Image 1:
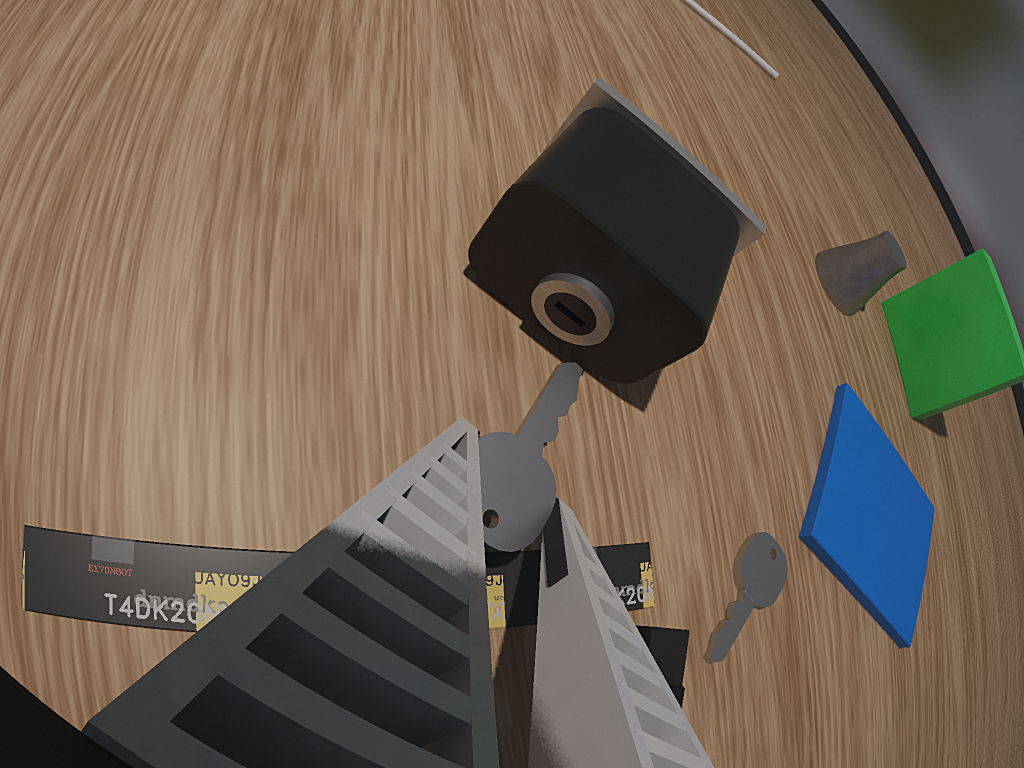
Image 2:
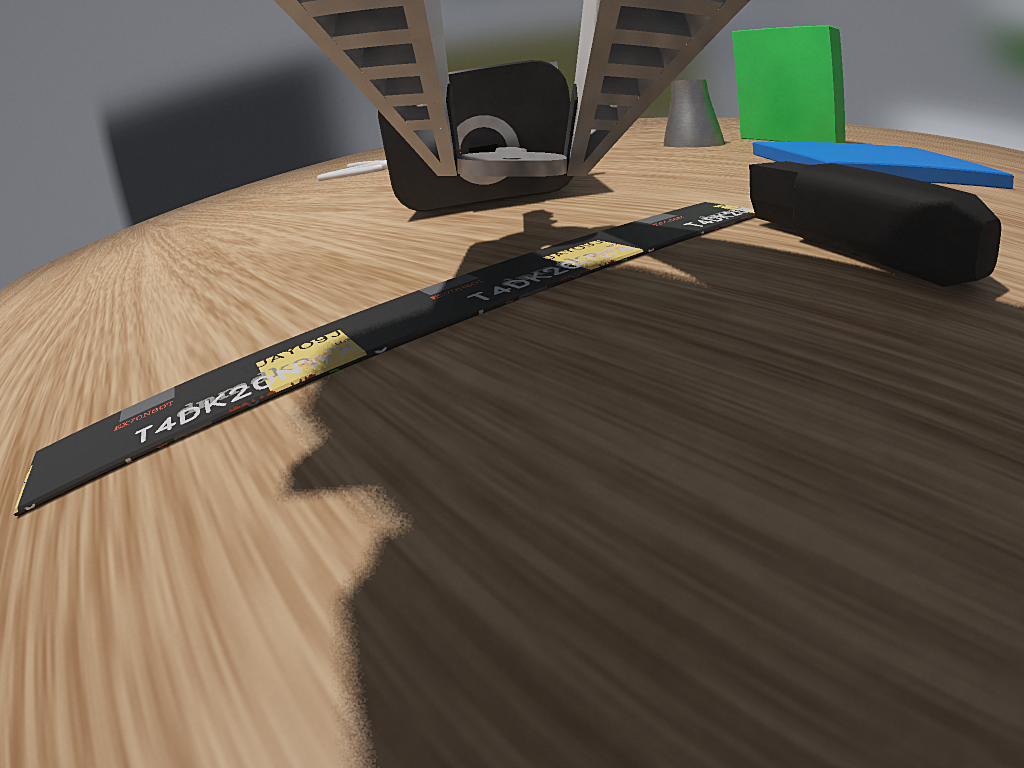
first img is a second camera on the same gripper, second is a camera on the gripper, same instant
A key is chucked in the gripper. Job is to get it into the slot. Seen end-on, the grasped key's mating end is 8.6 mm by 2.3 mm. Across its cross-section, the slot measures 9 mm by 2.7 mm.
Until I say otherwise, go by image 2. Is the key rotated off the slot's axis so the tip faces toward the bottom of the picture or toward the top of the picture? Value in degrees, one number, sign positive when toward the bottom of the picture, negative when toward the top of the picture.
0
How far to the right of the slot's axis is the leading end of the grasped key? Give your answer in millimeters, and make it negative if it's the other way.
+8.5
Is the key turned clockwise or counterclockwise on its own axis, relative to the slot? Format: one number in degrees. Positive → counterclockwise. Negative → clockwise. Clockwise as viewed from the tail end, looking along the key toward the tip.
-8
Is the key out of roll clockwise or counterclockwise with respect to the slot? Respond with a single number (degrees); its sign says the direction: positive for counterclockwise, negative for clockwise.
-8
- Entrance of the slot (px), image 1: (570,314)
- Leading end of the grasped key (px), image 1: (576,367)
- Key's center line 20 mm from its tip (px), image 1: (540,429)
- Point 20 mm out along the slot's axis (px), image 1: (535,370)
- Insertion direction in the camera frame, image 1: [0.46, -0.73, 0.50]
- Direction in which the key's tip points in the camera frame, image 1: [0.47, -0.72, 0.50]
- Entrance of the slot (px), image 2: (483,150)
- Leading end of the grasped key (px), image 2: (512,151)
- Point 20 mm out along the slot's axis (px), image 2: (481,155)
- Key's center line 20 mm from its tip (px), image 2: (512,156)
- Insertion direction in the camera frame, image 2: [-0.01, -0.48, 0.88]
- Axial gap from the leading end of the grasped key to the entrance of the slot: 11.2 mm
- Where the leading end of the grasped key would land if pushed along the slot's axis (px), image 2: (511,148)
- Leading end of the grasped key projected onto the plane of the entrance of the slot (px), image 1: (593,336)
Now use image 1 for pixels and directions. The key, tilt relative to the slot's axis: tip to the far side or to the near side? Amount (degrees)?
0 degrees
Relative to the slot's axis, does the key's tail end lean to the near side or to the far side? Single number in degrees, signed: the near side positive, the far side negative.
0
